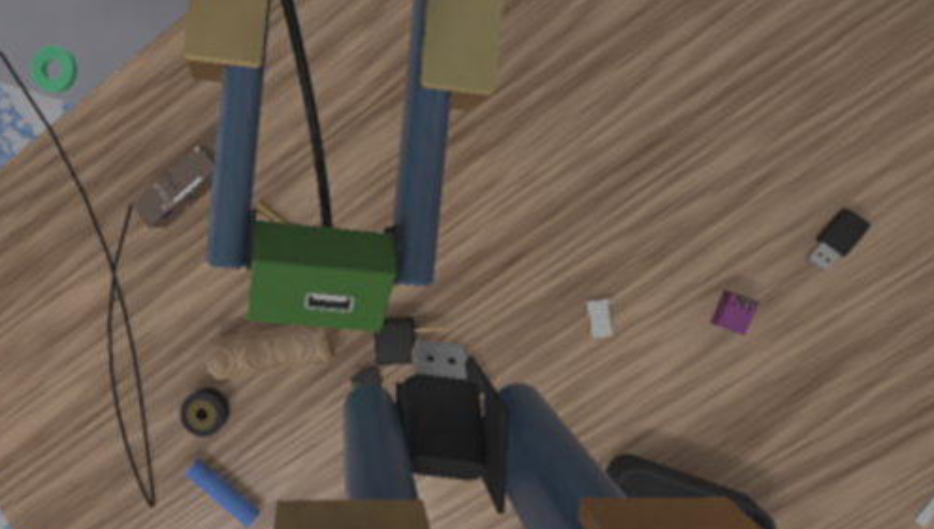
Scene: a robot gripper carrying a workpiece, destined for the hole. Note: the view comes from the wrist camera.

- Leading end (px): [437, 347]
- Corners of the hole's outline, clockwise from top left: [309, 294], [351, 298], [349, 310], [307, 306]
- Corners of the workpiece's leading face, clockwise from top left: [415, 338], [463, 344], [459, 356], [412, 350]
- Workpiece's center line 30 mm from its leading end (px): [444, 451]
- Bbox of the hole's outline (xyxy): [307, 294, 351, 310]
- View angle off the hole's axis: 47°
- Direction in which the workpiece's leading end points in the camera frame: [0.06, -0.69, 0.72]
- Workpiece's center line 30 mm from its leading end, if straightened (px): [452, 452]
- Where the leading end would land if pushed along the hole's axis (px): [426, 266]

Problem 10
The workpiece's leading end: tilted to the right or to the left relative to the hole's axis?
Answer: Right

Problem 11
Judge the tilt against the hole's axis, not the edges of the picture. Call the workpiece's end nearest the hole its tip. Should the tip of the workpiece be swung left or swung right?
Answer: It should be swung left.

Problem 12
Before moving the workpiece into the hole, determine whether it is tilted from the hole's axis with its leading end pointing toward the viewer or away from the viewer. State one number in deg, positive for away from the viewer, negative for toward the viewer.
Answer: 1

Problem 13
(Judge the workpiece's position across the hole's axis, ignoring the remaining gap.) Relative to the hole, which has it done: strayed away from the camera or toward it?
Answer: toward

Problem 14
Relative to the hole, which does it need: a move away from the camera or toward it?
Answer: away

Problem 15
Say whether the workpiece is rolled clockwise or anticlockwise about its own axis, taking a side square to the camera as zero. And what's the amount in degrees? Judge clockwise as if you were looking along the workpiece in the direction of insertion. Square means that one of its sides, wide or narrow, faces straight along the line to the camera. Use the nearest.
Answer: Clockwise, 15°
